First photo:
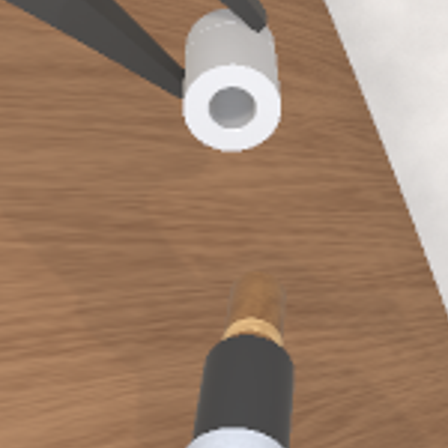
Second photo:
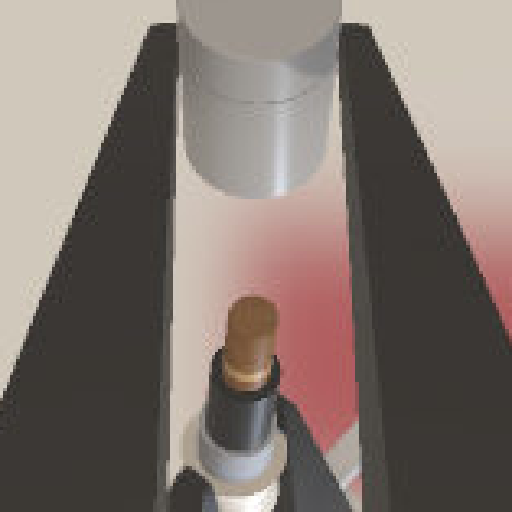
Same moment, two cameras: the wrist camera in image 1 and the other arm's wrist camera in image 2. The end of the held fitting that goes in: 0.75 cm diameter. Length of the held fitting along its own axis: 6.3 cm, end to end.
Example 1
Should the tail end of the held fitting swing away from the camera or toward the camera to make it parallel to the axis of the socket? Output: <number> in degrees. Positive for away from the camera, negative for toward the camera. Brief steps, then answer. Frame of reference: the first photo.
Tip at (258, 293)
30 mm back along its center line: (241, 439)
If it were straight, that would be at (265, 441)
The difference has a component of 2.5 px toward the camera
At about 6.61 px/mm, that's 2.5 / 6.61 = 0.4 mm
Its tail end leans asin(0.4 / 30) = 1° that way, so its tip points away from the camera
So: 1
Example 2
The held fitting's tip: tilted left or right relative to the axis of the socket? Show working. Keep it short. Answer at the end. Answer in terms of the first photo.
Tip at (258, 293)
30 mm back along its center line: (241, 439)
If it were straight, that would be at (265, 441)
The difference has a component of 24.1 px left
At about 8.73 px/mm, that's 24.1 / 8.73 = 2.8 mm
Its tail end leans asin(2.8 / 30) = 5° that way, so its tip points right
So: right
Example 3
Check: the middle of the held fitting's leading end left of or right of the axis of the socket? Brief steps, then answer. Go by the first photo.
Tip at (258, 293), socket at (232, 108)
Gap along the axis ≈ 52.8 mm
Pushed straight in, it lands at (248, 117)
Its miss has a component of 15.7 px right
Scale that way ≈ 6.05 px/mm
Offset = 15.7 / 6.05 = 2.6 mm
So: right
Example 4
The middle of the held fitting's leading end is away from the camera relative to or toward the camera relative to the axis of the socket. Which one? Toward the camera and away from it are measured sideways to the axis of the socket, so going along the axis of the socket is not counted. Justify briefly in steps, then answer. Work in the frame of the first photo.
The first photo: tip at (258, 293), socket at (232, 108)
The second photo: tip at (253, 316), socket at (255, 136)
Let g be the gap along the axis, d the offset away from the first photo's camera, and s the offset to the right in the first photo
s ≈ 2.6 mm
In the first photo it looks 24.7 mm out along the axis: 0.44 g + 0.9 d - 0.01 s = 24.7
In the second photo it looks 26.0 mm out along the axis: 0.54 g - 0.58 d - 0.6 s = 26.0
Solving: g = 52.8 mm, d = 1.7 mm
So: away
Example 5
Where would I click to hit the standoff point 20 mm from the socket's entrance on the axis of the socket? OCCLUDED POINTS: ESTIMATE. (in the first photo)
(234, 165)
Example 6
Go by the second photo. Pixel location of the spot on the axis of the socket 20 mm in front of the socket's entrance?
(252, 224)
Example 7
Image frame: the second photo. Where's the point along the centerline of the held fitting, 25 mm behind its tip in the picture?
(242, 392)
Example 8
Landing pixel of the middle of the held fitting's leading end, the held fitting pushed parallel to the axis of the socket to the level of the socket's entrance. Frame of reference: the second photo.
(261, 113)
